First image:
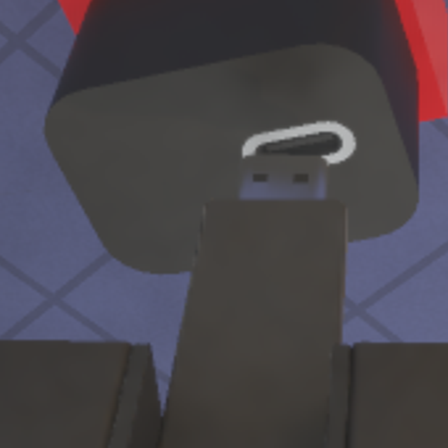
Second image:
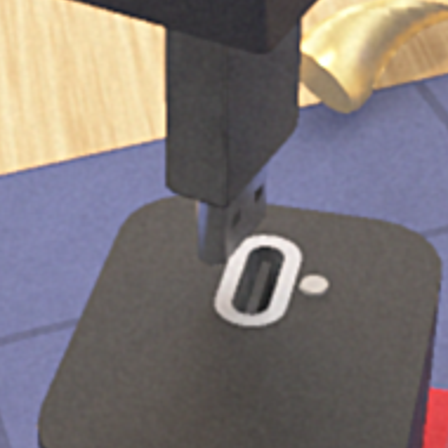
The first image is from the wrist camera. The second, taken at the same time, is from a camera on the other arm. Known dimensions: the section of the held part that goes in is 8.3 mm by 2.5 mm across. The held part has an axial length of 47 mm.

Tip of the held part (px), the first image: [284, 162]
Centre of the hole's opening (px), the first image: [298, 148]
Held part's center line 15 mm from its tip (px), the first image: [268, 289]
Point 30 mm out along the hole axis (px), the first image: [267, 418]
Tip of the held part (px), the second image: [231, 236]
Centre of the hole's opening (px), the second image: [258, 280]
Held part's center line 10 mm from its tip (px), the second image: [234, 125]
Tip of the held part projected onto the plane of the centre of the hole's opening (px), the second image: [231, 279]
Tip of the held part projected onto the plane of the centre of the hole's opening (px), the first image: [288, 133]

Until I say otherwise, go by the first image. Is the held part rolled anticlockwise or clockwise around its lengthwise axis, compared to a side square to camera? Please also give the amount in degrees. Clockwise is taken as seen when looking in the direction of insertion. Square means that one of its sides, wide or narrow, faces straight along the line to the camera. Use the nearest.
7.9 deg anticlockwise

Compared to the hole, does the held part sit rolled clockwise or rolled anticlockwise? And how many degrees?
14.8 deg clockwise

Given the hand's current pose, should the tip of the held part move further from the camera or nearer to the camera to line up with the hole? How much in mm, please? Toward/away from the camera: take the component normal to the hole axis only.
2 mm further

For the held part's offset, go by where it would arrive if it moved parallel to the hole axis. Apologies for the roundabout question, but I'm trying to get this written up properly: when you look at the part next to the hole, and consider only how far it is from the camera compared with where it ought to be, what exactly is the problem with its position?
It's too close to the camera

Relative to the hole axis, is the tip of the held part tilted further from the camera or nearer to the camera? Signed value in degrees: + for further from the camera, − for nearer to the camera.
0.0
